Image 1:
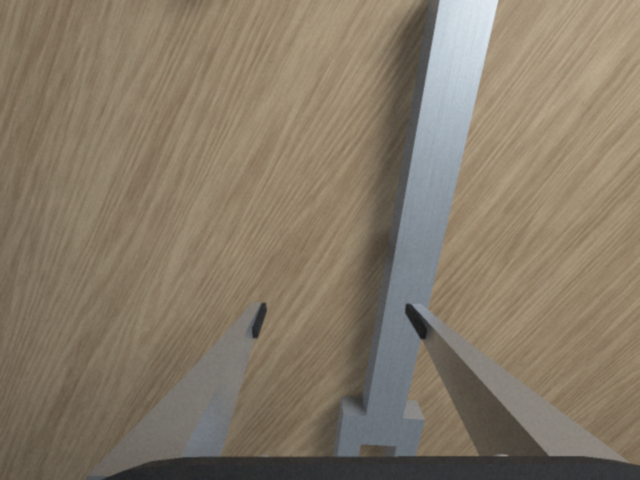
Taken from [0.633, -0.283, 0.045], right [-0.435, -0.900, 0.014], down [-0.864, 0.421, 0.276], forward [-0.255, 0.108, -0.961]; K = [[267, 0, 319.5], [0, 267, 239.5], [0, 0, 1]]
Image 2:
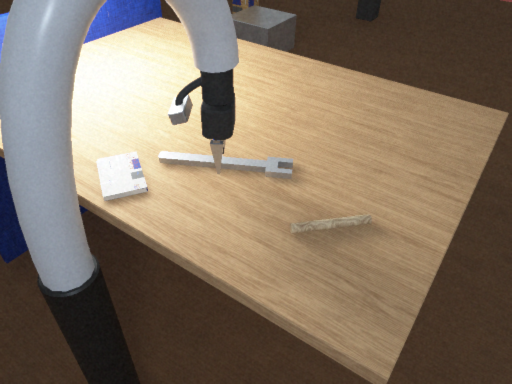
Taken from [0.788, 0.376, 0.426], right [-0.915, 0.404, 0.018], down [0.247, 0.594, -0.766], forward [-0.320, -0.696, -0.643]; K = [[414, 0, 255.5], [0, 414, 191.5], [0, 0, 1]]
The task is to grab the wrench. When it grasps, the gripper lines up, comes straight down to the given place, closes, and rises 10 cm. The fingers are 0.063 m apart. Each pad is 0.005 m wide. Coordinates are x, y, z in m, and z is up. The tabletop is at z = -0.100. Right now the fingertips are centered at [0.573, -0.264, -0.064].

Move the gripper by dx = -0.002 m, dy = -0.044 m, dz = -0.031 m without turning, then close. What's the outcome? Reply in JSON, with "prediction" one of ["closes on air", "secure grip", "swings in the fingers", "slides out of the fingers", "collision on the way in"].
{"prediction": "swings in the fingers"}

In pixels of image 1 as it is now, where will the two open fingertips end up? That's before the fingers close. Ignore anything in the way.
[348, 248] and [462, 249]

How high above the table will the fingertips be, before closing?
0.005 m

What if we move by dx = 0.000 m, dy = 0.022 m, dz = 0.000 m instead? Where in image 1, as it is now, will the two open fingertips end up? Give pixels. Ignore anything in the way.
[224, 325] and [360, 326]

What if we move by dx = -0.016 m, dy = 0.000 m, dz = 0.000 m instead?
[283, 333] and [416, 334]

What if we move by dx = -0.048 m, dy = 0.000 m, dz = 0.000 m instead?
[313, 382] and [438, 383]

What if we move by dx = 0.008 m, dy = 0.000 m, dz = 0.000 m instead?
[258, 292] and [398, 294]
